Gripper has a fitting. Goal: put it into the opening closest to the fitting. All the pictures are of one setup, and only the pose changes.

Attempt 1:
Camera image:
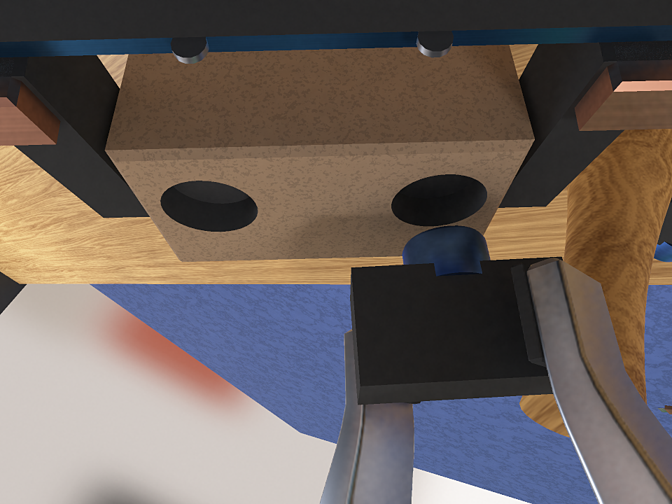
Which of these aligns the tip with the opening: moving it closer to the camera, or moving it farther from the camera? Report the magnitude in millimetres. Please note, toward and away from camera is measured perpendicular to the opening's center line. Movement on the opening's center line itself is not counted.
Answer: 4.9 mm closer

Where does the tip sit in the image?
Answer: [443, 246]

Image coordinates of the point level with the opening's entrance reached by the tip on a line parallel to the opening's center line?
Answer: [438, 213]

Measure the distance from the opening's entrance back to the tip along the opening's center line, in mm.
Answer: 8.7

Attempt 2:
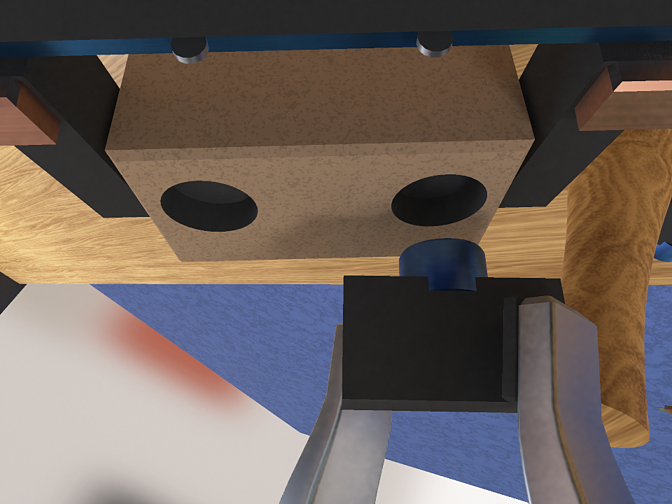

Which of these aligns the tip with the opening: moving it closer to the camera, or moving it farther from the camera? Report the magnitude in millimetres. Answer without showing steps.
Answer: 3.7 mm closer

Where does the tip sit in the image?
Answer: [440, 255]

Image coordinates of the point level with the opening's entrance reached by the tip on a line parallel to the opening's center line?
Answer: [434, 211]

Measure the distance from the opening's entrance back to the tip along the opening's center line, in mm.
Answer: 11.6

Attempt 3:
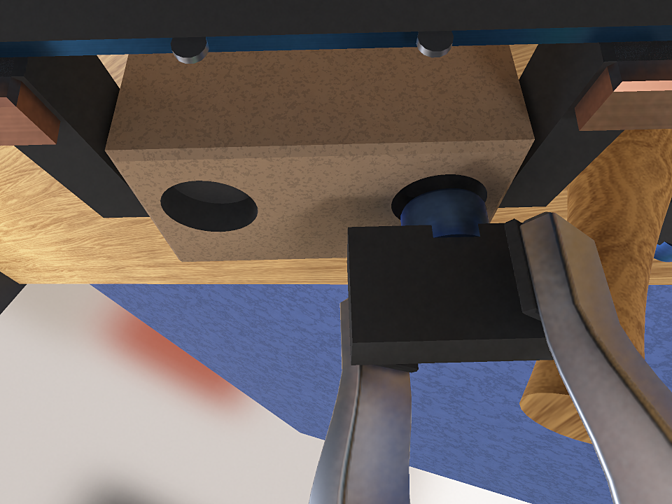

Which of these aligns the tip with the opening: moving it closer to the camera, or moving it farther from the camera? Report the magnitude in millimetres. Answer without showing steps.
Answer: 0.4 mm closer

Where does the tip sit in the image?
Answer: [442, 210]

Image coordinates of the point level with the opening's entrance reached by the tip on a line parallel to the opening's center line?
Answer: [440, 203]

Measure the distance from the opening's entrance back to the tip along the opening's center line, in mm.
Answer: 2.1

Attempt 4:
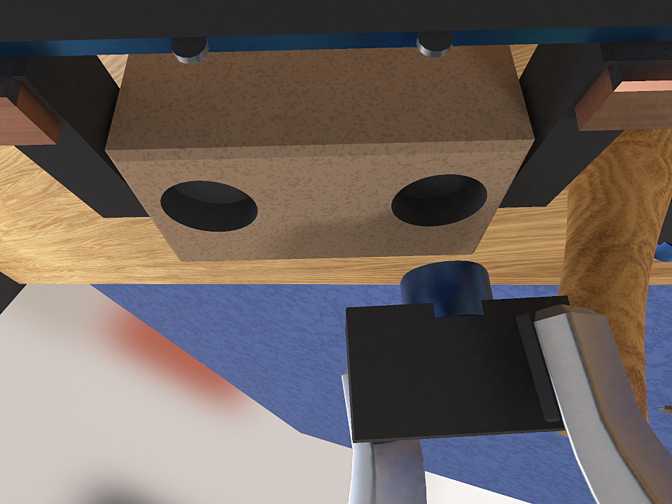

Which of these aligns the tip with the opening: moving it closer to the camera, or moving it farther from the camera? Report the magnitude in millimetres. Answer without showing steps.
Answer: 3.0 mm closer

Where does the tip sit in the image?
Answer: [442, 276]

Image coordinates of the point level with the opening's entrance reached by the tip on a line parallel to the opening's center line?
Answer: [433, 210]

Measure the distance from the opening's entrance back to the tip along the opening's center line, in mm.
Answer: 16.9

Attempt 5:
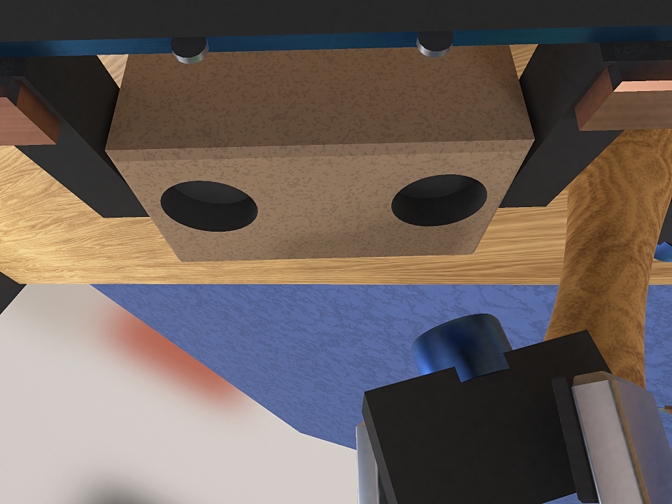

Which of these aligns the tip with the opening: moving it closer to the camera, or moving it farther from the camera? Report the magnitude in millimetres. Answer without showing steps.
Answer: 2.9 mm closer

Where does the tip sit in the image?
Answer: [452, 333]

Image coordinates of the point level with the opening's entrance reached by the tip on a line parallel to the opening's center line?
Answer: [435, 209]

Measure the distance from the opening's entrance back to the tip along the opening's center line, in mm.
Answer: 29.9

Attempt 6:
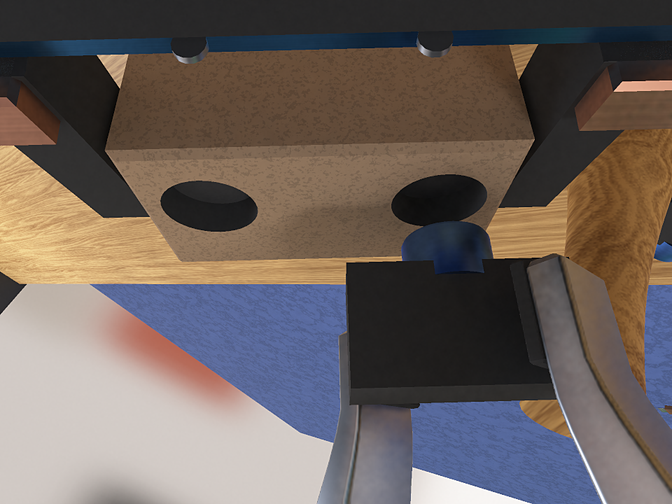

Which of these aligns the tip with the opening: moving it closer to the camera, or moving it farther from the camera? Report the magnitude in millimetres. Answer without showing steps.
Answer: 0.0 mm

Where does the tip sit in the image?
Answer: [444, 242]

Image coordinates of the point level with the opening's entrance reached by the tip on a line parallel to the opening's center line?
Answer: [438, 202]

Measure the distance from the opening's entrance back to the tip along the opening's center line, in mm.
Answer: 10.2

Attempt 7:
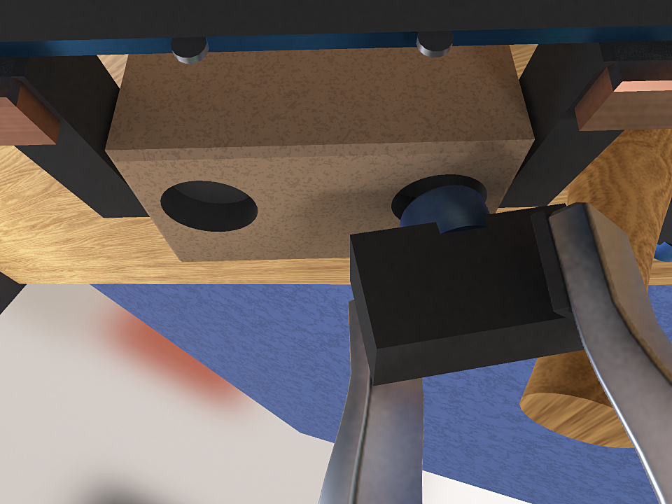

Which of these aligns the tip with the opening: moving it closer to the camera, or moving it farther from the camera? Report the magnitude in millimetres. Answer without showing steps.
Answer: 2.3 mm farther

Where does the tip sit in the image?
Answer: [440, 214]

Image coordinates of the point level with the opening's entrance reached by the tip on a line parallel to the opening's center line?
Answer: [438, 197]

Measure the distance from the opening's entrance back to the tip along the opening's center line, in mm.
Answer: 4.5
